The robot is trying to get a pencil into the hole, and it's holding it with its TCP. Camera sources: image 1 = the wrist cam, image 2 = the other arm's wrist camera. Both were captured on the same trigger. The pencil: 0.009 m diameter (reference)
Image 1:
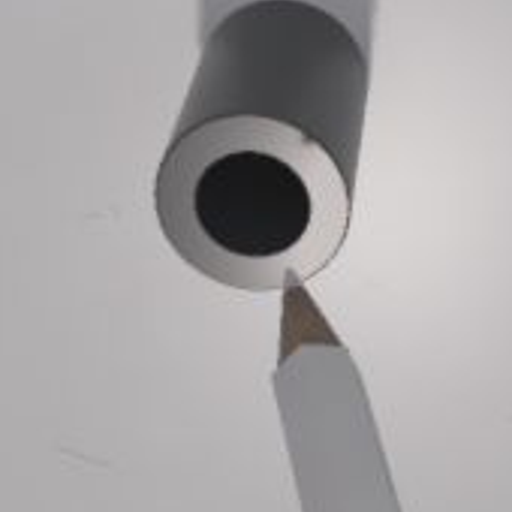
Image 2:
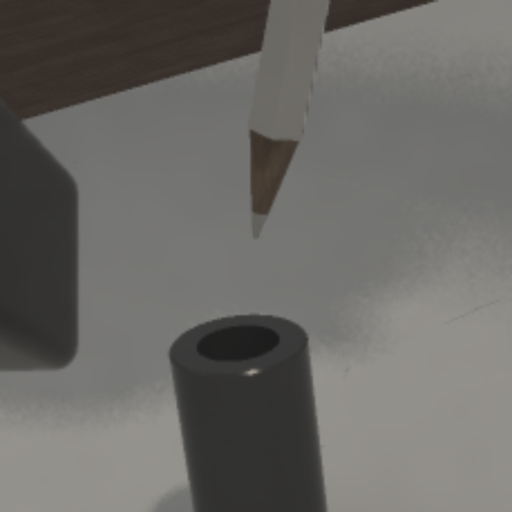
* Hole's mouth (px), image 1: (252, 205)
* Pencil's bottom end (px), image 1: (288, 270)
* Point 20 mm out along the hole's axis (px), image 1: (231, 290)
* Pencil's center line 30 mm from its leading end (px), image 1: (341, 470)
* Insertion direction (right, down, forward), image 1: [-0.03, -0.55, 0.84]
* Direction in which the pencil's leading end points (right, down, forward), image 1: [-0.26, -0.67, 0.69]
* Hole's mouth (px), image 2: (238, 343)
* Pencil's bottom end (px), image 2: (255, 237)
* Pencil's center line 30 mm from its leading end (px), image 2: (292, 41)
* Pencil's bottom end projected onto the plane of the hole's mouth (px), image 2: (267, 332)
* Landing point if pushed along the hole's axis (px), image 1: (301, 206)
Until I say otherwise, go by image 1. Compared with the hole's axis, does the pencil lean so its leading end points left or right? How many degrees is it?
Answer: Left, 15.7°
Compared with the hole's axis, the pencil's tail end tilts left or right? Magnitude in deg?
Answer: Right, 15.7°
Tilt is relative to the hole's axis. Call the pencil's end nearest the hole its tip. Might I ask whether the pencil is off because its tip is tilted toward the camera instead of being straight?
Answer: Yes
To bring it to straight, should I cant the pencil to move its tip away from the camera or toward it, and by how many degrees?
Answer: Tip away from the camera, 6.5°
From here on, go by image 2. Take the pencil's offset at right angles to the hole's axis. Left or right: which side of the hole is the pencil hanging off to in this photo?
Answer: right
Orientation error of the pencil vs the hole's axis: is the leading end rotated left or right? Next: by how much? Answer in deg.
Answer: Left, 16.9°
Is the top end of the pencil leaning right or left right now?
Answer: Right
